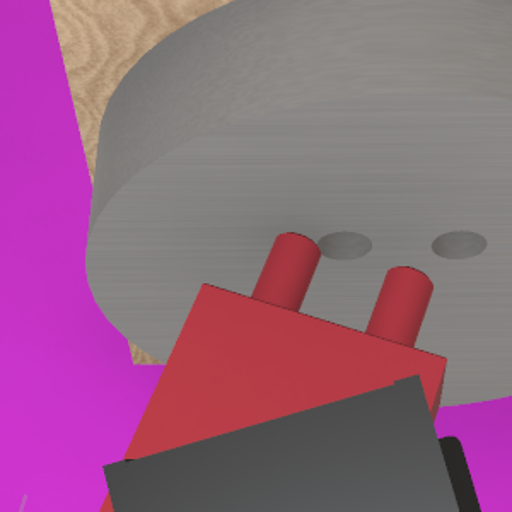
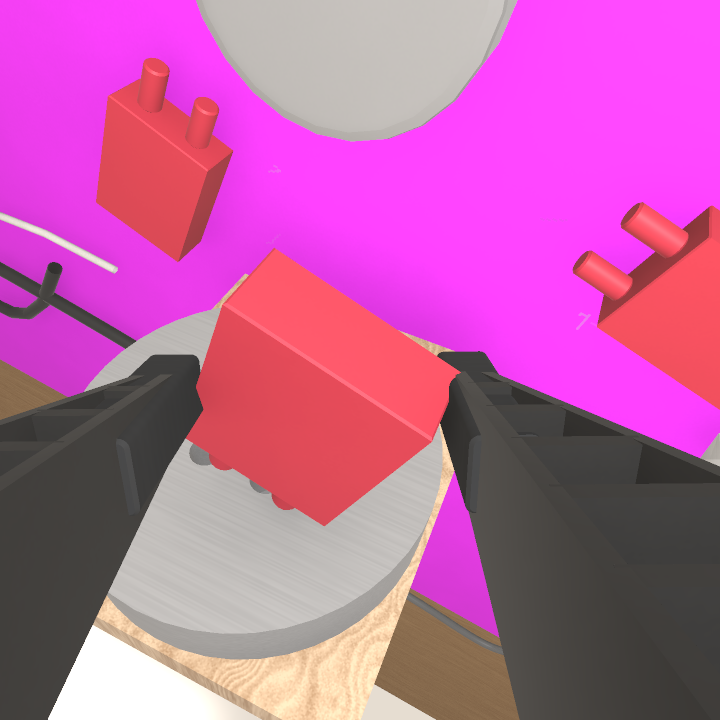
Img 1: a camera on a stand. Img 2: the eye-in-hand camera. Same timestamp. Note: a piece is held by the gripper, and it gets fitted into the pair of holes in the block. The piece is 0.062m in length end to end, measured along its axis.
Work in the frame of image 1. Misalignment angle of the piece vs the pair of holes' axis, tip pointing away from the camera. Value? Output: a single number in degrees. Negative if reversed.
+1.3

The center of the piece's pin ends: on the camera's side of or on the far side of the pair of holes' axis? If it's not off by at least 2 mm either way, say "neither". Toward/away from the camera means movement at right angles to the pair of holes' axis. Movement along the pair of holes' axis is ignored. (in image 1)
camera's side

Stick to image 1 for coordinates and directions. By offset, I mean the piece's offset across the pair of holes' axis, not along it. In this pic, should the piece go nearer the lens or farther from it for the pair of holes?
Farther

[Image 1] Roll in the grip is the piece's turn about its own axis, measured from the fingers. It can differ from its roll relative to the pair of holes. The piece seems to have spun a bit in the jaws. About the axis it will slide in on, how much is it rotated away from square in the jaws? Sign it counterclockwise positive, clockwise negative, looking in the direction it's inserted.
-26.1°

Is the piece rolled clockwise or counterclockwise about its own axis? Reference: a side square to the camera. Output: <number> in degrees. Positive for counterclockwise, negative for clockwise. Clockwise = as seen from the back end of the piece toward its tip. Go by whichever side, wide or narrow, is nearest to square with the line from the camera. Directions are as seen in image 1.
+9.4
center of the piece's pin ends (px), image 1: x=355, y=260
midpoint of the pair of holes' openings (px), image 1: x=401, y=245
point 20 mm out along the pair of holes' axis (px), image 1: x=407, y=367
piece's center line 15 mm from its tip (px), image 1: x=321, y=348
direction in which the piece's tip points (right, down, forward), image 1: [0.32, -0.75, 0.57]
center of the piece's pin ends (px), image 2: x=255, y=476
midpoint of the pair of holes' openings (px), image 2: x=236, y=464
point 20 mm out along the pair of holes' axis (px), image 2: x=228, y=418
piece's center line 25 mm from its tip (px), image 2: x=283, y=435
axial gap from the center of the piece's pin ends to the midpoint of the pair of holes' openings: 4.1 mm
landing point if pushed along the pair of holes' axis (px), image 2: x=256, y=484
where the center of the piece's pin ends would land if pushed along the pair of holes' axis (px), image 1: x=354, y=237

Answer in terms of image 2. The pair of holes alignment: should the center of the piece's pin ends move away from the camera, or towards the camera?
away

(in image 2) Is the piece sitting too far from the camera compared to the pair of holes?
No

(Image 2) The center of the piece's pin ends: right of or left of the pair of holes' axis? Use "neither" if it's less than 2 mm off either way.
right
